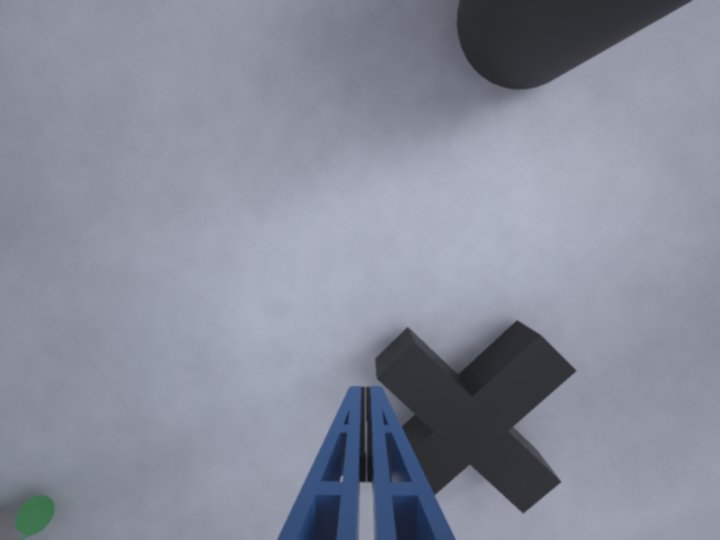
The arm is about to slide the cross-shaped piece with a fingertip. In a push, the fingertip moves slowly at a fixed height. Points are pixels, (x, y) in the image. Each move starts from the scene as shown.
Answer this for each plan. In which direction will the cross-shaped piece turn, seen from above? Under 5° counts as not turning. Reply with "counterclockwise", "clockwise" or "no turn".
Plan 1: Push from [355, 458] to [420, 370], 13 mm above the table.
clockwise
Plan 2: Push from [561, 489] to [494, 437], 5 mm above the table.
no turn
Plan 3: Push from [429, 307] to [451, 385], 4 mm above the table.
counterclockwise
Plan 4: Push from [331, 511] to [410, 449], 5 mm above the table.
no turn
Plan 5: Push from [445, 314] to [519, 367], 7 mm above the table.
clockwise
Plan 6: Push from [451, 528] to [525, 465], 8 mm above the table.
counterclockwise
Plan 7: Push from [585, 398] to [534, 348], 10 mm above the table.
counterclockwise
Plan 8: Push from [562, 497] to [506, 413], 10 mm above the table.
counterclockwise
